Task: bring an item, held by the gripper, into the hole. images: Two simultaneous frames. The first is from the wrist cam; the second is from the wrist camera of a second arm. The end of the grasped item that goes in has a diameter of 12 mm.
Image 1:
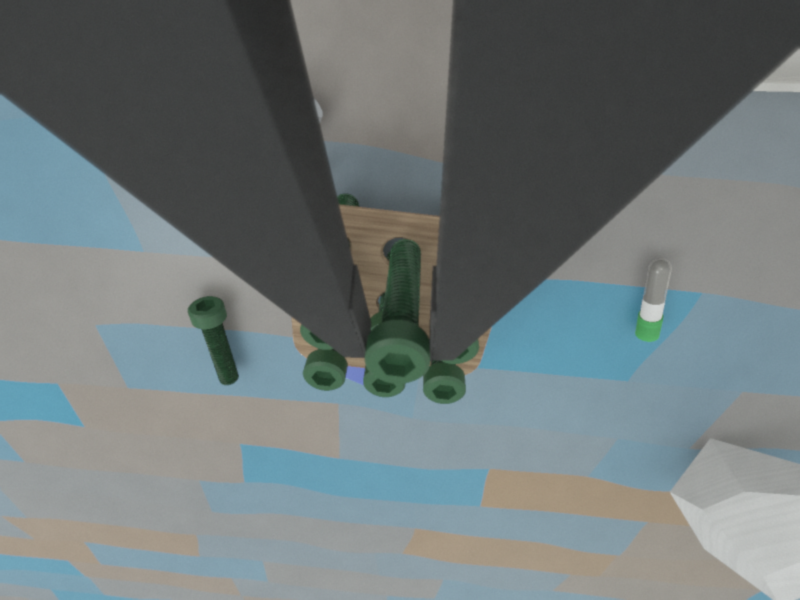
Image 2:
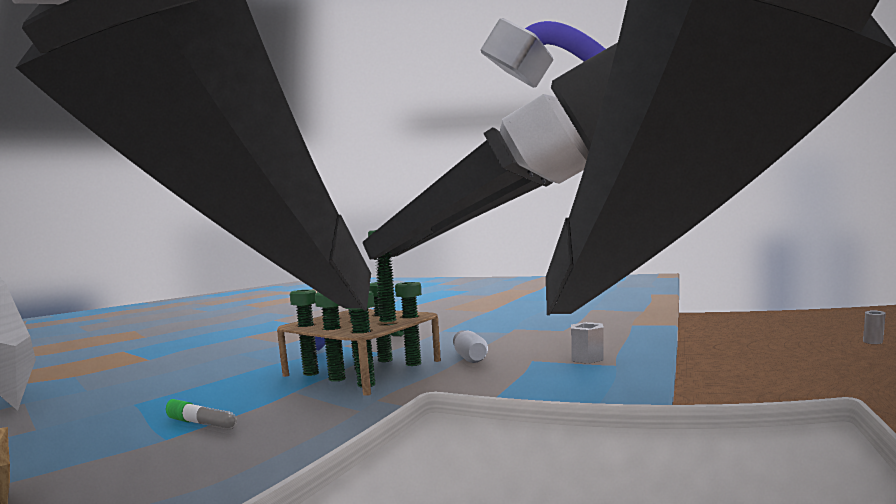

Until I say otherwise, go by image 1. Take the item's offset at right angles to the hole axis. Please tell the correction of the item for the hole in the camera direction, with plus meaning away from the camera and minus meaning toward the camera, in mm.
+2.7 mm
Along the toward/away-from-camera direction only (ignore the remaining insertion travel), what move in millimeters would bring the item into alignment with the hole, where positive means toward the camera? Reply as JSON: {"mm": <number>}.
{"mm": -2.7}
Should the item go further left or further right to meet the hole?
left
